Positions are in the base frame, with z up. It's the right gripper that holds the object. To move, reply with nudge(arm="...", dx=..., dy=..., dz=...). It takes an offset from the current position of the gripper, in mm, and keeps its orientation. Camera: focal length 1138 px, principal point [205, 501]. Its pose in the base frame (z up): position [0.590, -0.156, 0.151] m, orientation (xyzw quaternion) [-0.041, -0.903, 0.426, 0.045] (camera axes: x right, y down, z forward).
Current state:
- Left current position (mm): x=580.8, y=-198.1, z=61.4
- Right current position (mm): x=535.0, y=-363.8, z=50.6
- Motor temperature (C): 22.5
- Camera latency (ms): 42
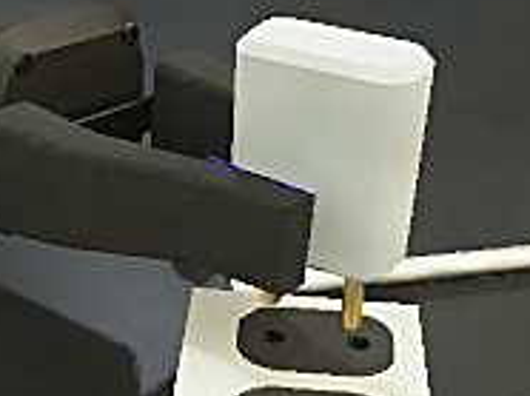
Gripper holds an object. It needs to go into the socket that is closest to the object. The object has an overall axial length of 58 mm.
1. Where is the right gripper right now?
x=535.0, y=-363.8, z=50.6

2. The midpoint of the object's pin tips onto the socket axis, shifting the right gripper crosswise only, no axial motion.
nudge(arm="right", dx=-2.6, dy=-2.0, dz=0.0)
